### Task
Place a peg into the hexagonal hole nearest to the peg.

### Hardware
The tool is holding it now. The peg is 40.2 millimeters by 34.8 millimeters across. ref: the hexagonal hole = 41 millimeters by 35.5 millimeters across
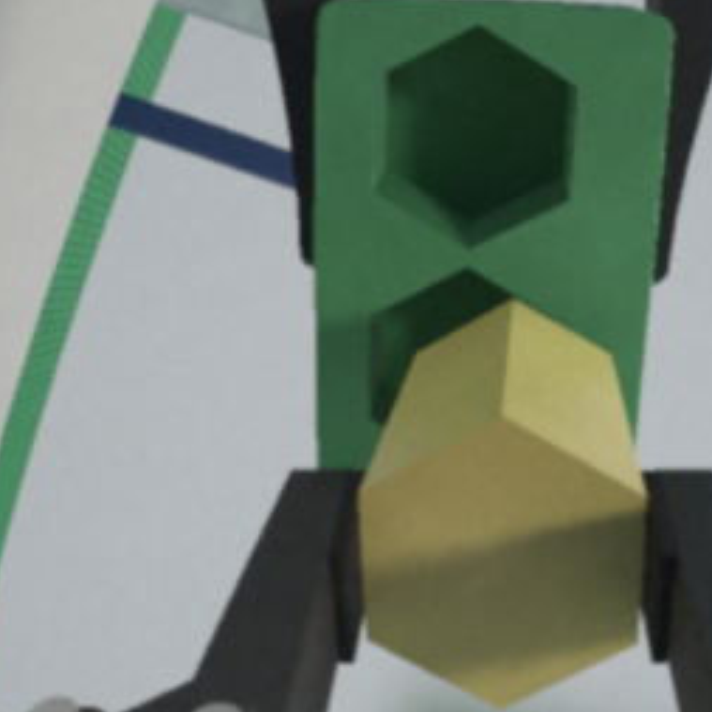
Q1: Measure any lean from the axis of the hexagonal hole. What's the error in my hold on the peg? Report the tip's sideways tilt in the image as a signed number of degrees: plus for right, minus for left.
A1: 1.8°
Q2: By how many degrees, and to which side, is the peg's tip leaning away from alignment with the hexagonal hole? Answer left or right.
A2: 1.8 degrees, right
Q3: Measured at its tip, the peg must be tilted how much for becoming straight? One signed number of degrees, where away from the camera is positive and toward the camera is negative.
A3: -5.4°
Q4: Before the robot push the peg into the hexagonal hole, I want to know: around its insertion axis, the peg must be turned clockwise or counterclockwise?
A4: Clockwise
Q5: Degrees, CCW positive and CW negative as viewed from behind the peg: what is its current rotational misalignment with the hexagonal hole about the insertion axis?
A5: 2.9°
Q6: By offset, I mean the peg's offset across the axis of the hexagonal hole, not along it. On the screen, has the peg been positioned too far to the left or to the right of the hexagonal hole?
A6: It has been positioned too far to the right.
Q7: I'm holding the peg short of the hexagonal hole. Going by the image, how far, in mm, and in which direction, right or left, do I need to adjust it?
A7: 9.4 mm, left
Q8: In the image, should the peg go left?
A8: Yes
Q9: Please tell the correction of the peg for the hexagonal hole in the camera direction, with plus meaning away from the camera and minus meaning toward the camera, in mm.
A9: -3.4 mm
